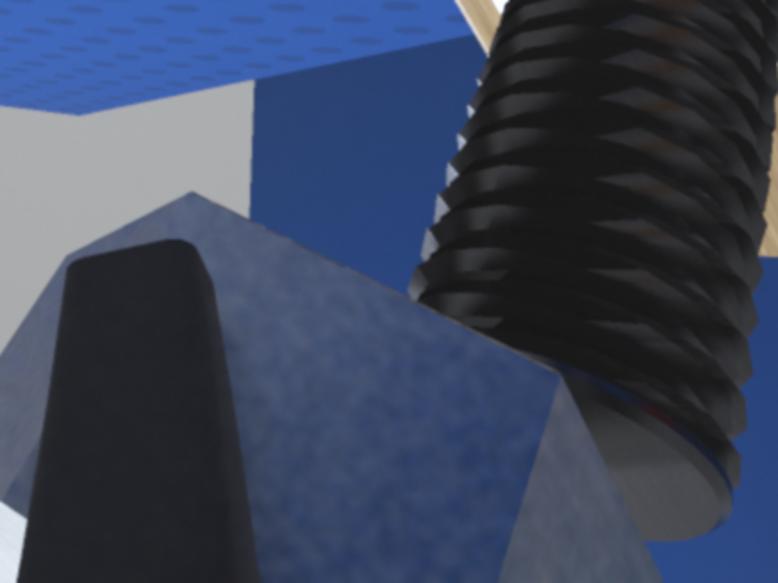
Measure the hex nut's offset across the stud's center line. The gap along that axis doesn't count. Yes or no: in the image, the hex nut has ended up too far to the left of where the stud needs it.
Yes
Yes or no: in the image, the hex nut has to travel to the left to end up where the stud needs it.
No
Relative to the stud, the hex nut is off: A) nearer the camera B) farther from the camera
A
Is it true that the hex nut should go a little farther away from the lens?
Yes
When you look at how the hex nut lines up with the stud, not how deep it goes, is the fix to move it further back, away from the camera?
Yes
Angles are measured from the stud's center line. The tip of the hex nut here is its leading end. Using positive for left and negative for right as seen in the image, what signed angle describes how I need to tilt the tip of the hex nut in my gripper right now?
4°
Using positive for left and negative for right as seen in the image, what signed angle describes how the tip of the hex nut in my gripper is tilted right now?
-4°
